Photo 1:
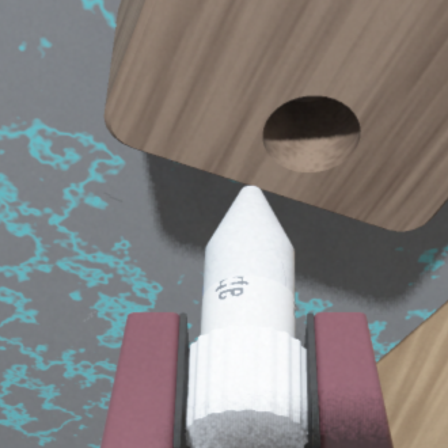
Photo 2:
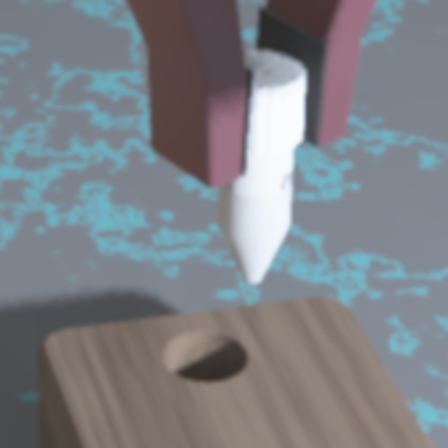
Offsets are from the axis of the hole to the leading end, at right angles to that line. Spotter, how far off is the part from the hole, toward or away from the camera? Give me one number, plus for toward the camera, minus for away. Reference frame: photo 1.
+1.0 mm

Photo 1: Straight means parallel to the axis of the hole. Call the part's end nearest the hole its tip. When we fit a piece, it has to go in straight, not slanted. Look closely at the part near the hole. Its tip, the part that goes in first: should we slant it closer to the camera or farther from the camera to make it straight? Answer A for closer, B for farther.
B

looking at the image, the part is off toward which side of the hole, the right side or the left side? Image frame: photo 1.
the left side

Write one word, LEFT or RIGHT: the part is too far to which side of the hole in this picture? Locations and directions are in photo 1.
LEFT

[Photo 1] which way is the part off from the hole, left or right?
left
